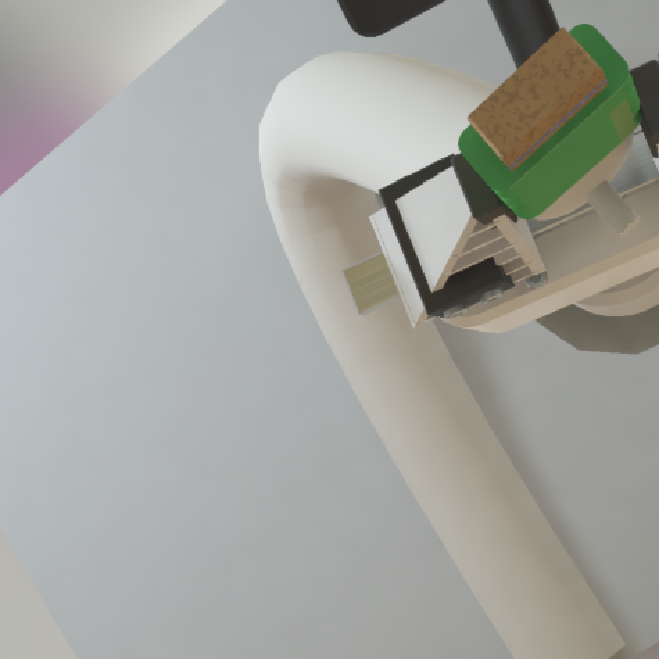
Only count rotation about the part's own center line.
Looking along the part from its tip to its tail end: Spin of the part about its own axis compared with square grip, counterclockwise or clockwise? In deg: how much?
counterclockwise, 18 deg

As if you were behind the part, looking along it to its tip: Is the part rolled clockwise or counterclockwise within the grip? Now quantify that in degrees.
clockwise, 18 deg

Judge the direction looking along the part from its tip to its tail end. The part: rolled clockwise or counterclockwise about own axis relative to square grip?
counterclockwise
